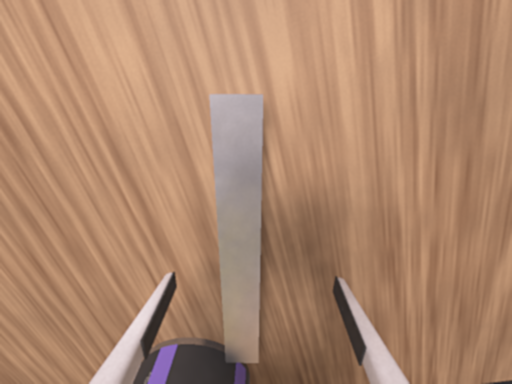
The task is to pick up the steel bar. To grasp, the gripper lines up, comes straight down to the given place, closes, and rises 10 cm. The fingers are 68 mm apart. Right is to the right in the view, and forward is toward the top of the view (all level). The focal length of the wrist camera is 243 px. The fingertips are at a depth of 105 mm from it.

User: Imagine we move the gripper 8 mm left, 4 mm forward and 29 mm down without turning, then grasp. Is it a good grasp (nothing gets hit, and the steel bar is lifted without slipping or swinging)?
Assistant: Yes.

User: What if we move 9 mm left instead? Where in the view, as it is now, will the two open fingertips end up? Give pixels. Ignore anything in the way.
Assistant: (155, 278) and (312, 283)

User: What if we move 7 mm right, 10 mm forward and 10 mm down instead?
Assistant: (195, 247) and (345, 251)
